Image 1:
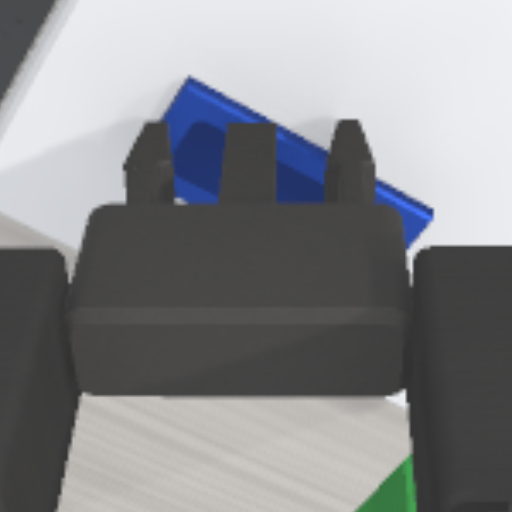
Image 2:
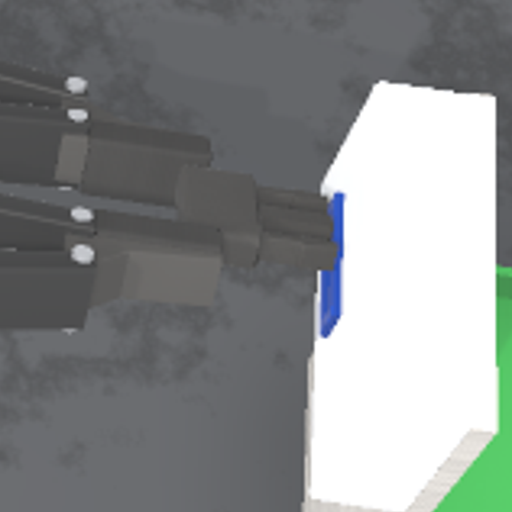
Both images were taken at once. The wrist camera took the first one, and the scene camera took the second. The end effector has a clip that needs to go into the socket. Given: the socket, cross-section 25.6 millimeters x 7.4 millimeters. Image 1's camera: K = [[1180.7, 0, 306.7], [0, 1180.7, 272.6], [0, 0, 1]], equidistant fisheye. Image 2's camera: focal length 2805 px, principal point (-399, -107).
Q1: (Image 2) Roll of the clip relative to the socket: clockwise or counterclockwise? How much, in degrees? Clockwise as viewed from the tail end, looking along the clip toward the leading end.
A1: counterclockwise, 32°

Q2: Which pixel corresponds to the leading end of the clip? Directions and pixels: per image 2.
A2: (330, 233)

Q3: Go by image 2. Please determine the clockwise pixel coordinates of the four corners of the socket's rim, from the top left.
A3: (332, 206), (329, 308), (321, 321), (324, 219)

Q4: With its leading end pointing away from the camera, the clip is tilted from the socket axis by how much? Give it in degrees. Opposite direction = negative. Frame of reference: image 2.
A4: 0

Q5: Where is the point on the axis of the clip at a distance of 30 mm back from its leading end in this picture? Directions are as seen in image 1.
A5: (239, 329)

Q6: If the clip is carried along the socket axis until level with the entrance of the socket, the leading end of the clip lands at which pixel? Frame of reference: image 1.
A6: (252, 146)

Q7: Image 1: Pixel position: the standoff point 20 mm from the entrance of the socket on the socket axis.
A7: (279, 313)

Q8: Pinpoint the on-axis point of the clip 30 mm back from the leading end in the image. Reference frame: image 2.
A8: (198, 213)

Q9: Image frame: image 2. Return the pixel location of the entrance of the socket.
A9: (326, 263)

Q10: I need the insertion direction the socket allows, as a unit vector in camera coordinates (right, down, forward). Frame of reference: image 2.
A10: [0.99, 0.14, -0.08]

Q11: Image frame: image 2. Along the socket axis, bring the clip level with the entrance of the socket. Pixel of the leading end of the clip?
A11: (331, 233)

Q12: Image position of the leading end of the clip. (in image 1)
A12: (252, 147)

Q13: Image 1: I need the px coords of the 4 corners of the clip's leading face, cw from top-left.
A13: (144, 120), (360, 119), (359, 174), (148, 175)

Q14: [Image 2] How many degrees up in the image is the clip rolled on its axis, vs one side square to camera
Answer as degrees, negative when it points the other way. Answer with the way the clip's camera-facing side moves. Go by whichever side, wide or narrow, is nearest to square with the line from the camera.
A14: -32

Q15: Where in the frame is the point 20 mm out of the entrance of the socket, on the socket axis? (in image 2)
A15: (238, 250)

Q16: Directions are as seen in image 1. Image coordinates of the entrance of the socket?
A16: (283, 197)

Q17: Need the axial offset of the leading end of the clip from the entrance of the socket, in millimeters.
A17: 0.1 mm

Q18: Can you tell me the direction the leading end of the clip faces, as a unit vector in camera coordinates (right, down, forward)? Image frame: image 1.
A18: [0.00, -0.59, 0.80]

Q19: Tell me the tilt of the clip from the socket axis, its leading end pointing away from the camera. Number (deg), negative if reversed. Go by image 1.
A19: 0
